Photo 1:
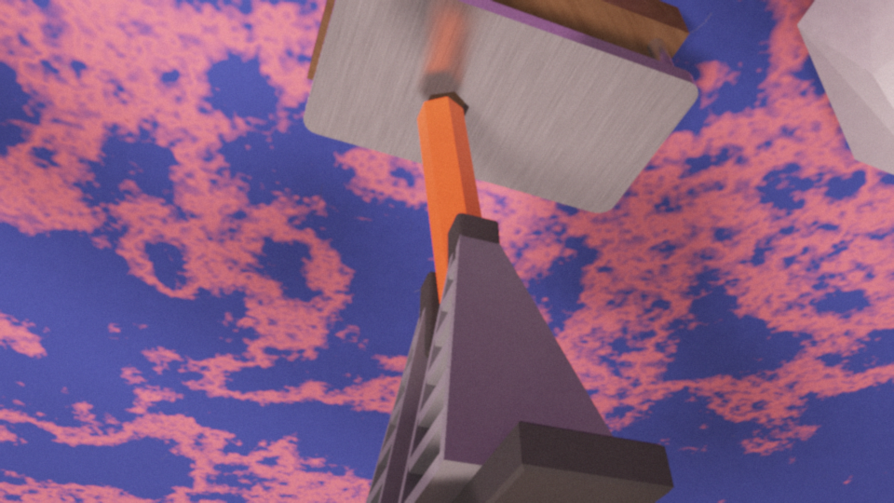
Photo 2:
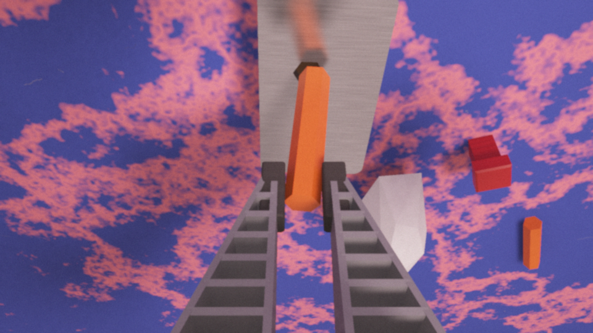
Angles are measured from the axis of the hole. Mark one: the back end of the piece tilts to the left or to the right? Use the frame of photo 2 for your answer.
left
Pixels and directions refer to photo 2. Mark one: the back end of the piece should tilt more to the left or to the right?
right
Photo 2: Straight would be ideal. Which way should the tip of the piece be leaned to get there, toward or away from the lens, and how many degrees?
Away from the lens, 8°
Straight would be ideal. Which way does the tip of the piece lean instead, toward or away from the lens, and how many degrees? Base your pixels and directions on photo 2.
Toward the lens, 8°
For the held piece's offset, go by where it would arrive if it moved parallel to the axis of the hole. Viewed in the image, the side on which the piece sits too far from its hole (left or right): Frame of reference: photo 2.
Right
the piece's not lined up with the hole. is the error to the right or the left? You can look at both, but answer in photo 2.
to the right
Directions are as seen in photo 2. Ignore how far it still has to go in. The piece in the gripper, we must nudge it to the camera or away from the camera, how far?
Away from the camera, 2 mm.
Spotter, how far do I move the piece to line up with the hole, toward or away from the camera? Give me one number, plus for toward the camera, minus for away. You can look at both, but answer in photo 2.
-2 mm
